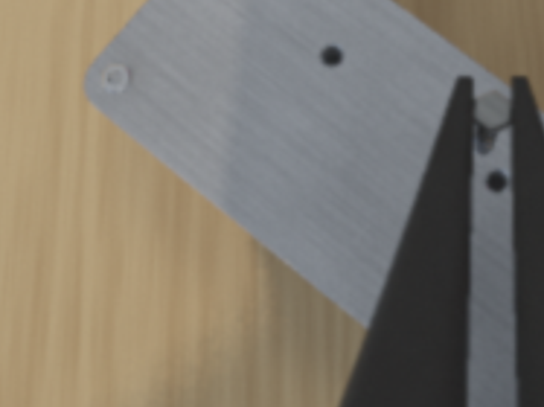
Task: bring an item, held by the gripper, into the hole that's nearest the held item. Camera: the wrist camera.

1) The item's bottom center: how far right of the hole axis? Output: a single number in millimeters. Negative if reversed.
-2
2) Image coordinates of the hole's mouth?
(497, 180)
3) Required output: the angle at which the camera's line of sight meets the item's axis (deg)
12 degrees
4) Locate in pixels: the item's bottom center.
(482, 145)
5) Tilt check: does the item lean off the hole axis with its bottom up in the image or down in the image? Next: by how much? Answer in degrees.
down, 1 degree
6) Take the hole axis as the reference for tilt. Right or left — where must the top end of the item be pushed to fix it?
It must be pushed to the left.
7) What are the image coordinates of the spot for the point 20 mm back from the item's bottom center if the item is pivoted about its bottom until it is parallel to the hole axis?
(481, 114)
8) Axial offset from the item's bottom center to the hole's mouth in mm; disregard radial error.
Unclear from nearly end-on: probably 12 to 34 mm. A look from the side would help.
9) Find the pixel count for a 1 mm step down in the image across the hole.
6.5
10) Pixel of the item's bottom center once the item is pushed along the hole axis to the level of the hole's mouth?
(483, 178)
